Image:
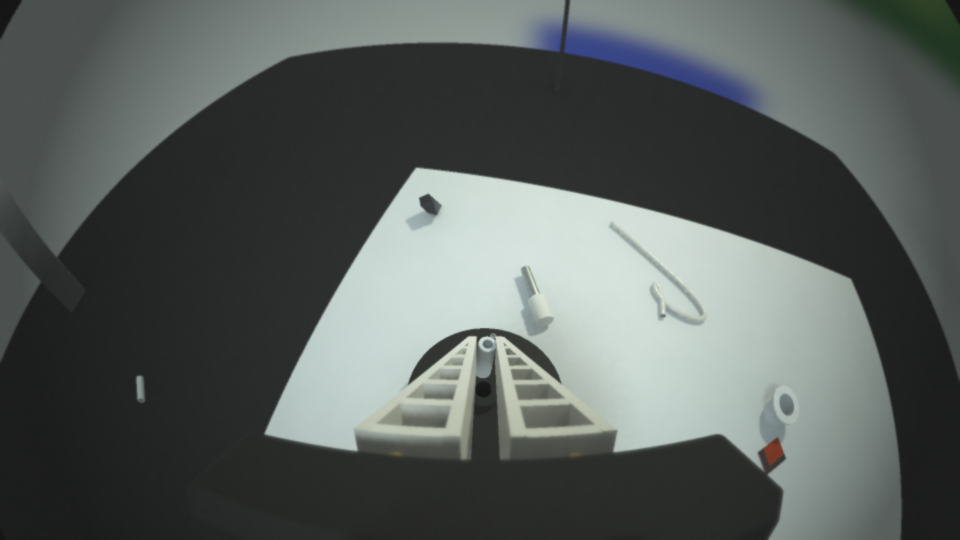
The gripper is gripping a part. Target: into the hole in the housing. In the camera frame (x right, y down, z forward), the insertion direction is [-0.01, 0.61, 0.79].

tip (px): (482,370)
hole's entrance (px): (483,389)
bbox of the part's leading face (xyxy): [474, 363, 490, 378]
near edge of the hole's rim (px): (483,397)
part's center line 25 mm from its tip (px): (486,347)
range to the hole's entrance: 22.6 cm
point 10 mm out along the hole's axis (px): (483,384)
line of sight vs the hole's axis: 20°
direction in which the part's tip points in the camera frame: [-0.09, 0.68, 0.73]
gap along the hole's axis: 35.0 mm
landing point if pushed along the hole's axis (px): (481,391)

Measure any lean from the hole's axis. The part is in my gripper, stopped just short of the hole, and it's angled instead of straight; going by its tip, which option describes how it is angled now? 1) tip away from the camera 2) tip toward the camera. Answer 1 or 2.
2

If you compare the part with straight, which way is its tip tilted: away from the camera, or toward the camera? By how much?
Toward the camera, 5 degrees

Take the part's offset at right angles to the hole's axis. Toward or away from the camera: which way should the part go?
Away from the camera
